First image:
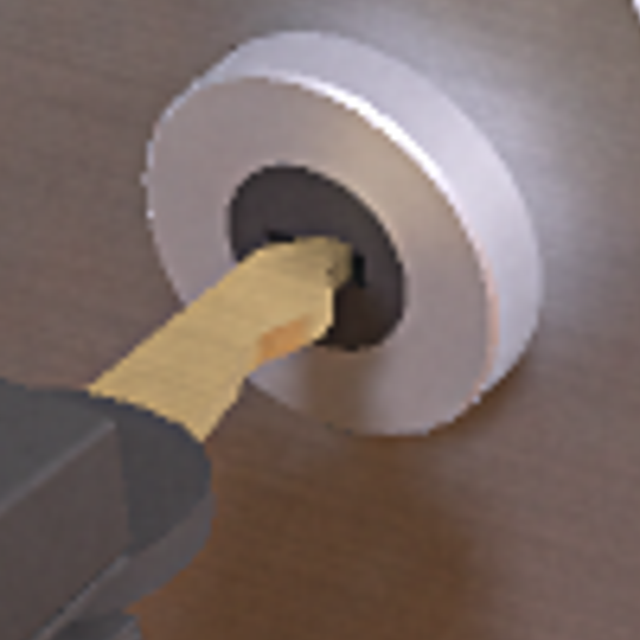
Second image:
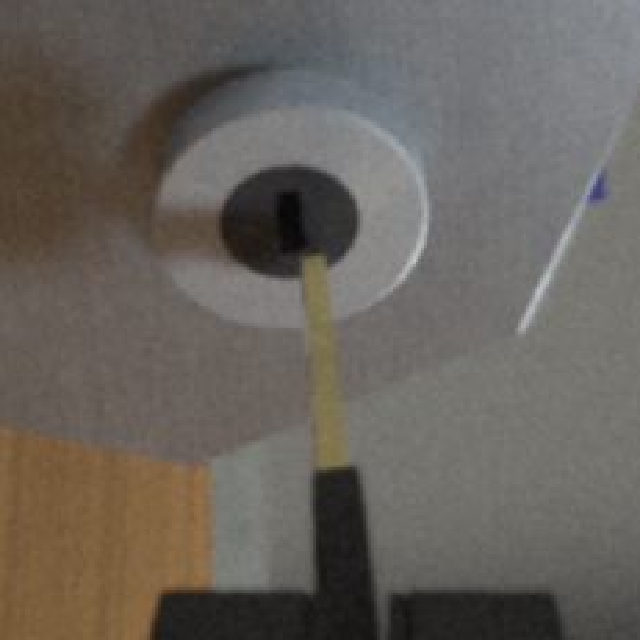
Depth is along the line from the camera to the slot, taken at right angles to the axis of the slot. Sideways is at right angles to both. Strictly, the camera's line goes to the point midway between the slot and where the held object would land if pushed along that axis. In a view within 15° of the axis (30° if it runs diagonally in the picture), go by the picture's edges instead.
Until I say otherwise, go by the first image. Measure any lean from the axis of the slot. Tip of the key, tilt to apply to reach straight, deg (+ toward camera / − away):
4°
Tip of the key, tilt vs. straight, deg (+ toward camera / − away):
-4°
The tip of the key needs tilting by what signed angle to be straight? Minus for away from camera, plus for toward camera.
+4°
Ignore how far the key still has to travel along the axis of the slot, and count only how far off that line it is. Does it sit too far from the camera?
No.
